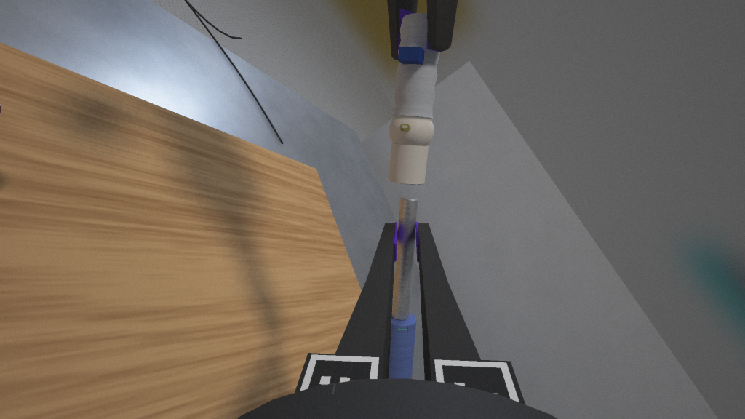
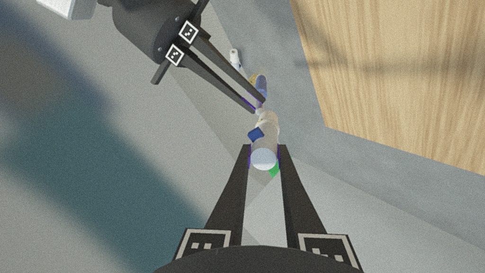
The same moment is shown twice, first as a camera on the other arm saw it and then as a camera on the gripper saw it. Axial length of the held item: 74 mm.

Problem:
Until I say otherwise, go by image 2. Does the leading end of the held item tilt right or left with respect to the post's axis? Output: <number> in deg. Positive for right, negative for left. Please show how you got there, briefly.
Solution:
Leading end at (268, 119)
50 mm back along its center line: (265, 142)
If it were straight, that would be at (269, 143)
The difference has a component of 4.1 px left
At about 1.29 px/mm, that's 4.1 / 1.29 = 3.2 mm
Its tail end leans asin(3.2 / 50) = 4° that way, so its leading end points right
Final answer: 4

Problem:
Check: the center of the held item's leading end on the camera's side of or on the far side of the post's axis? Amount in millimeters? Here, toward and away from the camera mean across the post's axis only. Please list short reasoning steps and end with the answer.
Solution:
Image 2: leading end at (268, 119), post at (259, 112)
Image 1: leading end at (406, 181), post at (409, 197)
Let g be the gap along the axis, d the offset away from image 2's camera, and s the offset to the right in image 2
s ≈ 8.7 mm
In image 2 it looks 6.4 mm out along the axis: 0.35 g + 0.93 d - 0.05 s = 6.4
In image 1 it looks 8.0 mm out along the axis: 0.99 g + 0.08 d + 0.09 s = 8.0
Solving: g = 6.9 mm, d = 4.8 mm
Final answer: far side, 4.8 mm

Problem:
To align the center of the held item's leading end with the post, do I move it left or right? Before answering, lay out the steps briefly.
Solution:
Leading end at (268, 119), post at (259, 112)
Gap along the axis ≈ 6.8 mm
Pushed straight on, it lands at (268, 116)
Its miss has a component of 8.7 px right
Scale that way ≈ 1.0 px/mm
Offset = 8.7 / 1.0 = 8.7 mm
Final answer: left
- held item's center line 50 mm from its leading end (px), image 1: (416, 76)
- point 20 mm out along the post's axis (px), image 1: (412, 155)
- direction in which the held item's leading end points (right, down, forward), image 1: [-0.08, 0.97, 0.22]
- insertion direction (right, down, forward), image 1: [-0.06, 0.99, 0.16]
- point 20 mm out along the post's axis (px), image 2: (259, 120)
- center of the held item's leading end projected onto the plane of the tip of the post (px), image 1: (405, 195)
